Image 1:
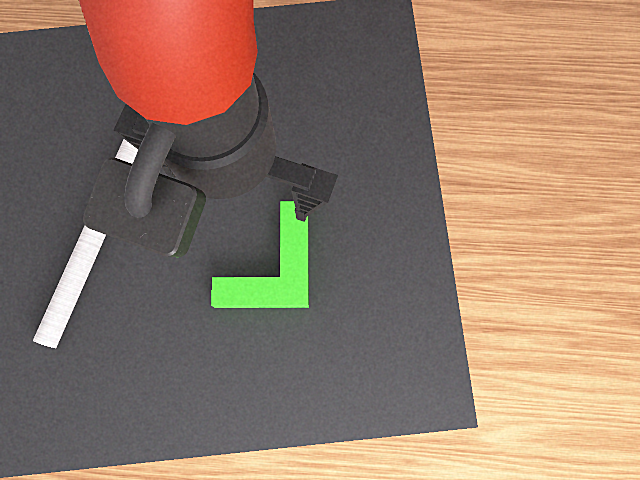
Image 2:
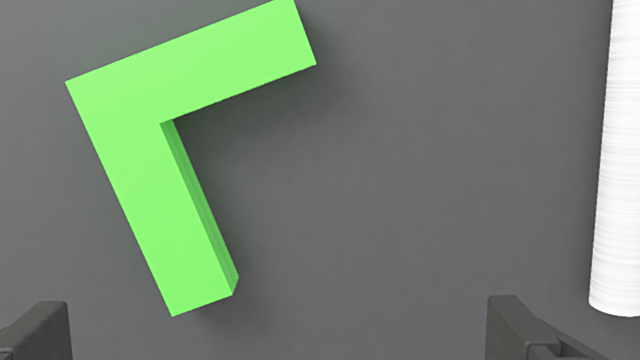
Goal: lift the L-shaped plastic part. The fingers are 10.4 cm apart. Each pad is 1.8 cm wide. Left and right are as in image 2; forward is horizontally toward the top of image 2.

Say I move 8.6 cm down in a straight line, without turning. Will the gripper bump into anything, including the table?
Yes
